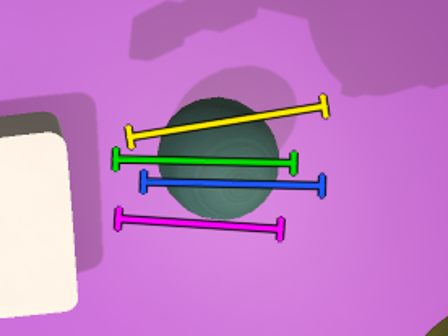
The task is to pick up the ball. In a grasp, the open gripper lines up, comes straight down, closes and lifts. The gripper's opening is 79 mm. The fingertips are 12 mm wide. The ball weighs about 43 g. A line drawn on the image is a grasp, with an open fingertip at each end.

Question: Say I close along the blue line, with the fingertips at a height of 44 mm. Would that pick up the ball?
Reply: No
